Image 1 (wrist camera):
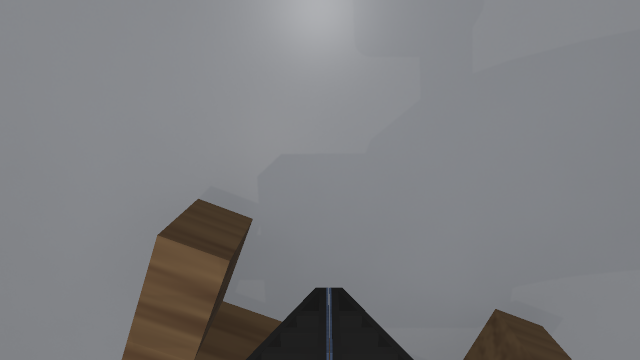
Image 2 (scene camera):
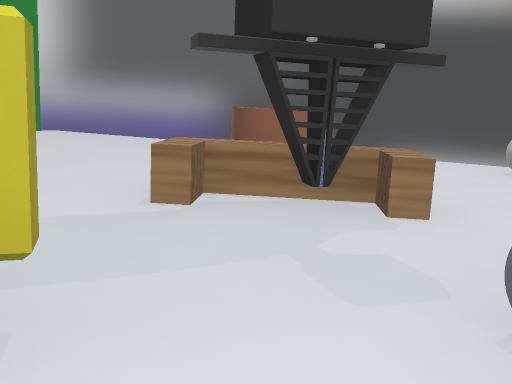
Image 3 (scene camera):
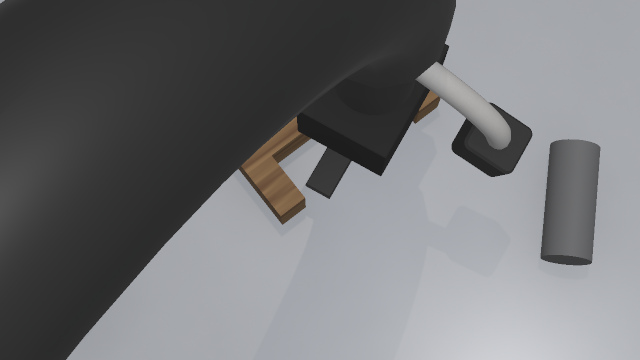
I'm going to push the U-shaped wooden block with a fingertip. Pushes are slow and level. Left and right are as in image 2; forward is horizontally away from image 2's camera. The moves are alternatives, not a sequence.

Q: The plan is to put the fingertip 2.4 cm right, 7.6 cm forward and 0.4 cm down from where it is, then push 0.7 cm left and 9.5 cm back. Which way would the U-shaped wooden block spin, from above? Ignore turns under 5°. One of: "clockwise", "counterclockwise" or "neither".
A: clockwise

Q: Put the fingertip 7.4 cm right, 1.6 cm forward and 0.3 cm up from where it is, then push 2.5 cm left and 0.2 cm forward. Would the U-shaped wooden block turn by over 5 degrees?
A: No

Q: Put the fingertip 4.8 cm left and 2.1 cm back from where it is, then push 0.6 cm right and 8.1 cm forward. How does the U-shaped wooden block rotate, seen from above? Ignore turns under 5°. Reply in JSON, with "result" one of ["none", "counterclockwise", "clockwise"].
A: {"result": "clockwise"}

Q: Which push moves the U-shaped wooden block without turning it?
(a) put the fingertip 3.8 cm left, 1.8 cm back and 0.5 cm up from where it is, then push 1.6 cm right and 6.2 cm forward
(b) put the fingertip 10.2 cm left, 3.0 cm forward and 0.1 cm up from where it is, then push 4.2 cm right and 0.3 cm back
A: (b)

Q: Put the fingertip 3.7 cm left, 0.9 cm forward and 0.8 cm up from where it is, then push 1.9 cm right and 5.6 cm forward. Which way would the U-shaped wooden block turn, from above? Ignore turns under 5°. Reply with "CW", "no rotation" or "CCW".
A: CW

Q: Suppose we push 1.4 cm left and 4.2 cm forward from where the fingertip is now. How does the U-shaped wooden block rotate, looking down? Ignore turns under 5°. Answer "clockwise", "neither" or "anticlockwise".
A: anticlockwise

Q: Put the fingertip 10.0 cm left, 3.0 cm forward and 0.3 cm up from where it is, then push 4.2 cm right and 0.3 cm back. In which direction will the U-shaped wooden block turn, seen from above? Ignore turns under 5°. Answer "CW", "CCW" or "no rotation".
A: no rotation

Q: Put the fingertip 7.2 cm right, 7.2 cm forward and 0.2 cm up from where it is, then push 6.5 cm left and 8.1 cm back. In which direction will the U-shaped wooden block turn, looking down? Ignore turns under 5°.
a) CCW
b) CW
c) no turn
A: b
